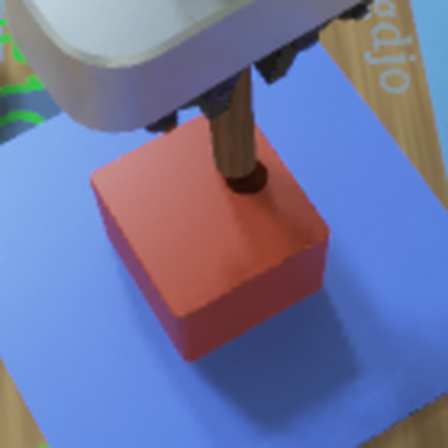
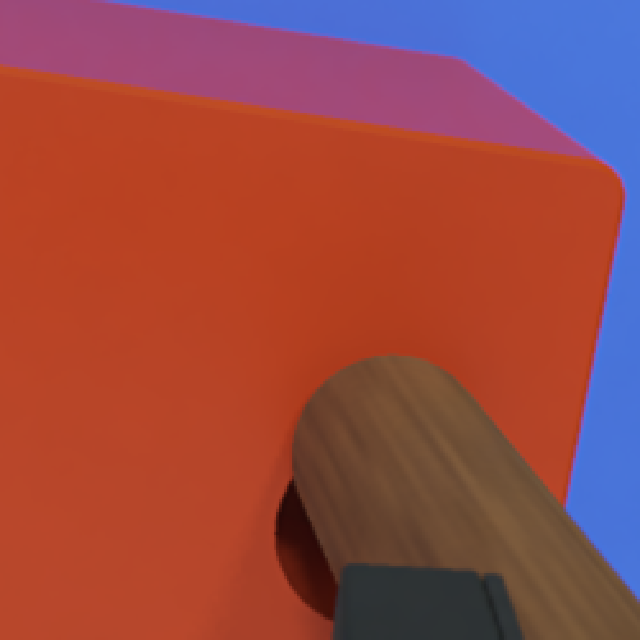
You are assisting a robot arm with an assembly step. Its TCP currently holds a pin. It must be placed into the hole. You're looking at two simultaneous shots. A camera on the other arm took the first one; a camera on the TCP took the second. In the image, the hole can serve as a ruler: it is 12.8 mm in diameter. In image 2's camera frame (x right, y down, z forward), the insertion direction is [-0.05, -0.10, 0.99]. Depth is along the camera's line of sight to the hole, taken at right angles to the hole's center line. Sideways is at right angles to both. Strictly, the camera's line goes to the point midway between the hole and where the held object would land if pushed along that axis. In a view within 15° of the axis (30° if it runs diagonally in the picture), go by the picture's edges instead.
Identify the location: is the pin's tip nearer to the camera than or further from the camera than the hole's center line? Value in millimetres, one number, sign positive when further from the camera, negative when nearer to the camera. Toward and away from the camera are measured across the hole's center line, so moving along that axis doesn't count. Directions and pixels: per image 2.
-5
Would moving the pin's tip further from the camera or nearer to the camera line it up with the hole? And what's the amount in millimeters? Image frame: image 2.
further, 5 mm
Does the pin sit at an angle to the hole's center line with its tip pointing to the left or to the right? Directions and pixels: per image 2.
left
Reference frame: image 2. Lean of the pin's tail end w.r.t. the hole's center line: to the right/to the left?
right
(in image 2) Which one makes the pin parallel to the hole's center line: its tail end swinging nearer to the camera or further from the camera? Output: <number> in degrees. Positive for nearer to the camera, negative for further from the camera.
-2
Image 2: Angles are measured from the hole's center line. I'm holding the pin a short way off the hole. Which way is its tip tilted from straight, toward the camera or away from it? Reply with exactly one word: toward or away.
away
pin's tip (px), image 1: (235, 160)
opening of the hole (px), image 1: (246, 175)
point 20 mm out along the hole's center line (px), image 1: (245, 141)
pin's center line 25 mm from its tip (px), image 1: (230, 111)
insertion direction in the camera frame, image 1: [-0.02, 0.26, 0.97]
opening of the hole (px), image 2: (376, 531)
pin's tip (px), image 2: (390, 453)
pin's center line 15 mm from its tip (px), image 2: (445, 543)
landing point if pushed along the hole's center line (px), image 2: (386, 445)
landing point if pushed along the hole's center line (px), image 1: (235, 162)
